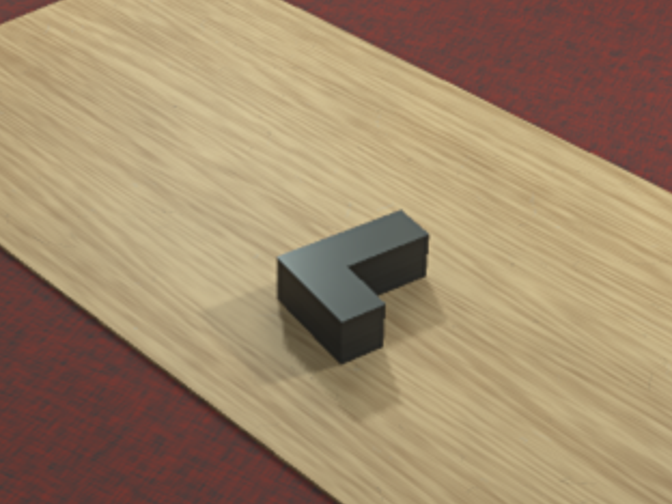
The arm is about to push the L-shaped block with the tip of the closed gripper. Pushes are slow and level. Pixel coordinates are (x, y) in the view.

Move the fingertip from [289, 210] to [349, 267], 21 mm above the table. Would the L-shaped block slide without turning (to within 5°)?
Yes.
